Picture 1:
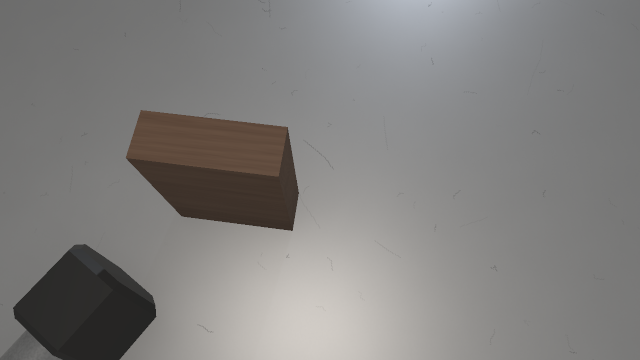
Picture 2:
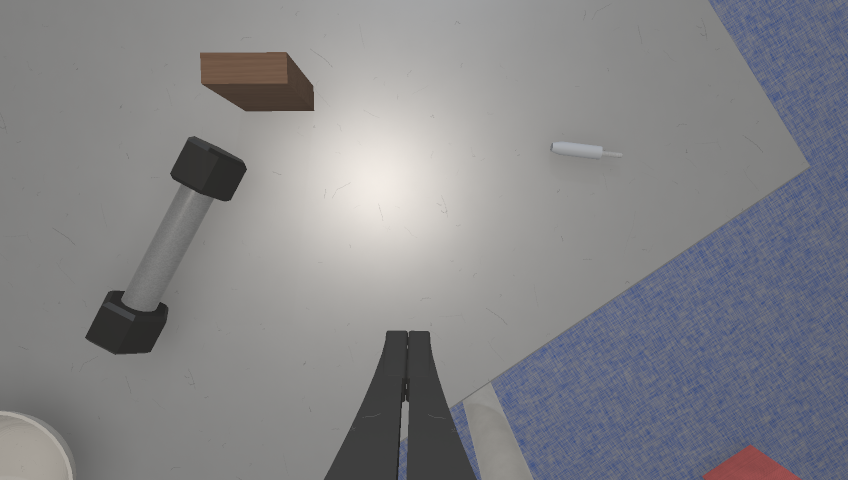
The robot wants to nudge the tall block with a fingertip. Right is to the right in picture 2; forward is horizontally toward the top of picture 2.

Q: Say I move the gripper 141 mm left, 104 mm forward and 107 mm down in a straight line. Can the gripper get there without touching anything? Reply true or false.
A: true
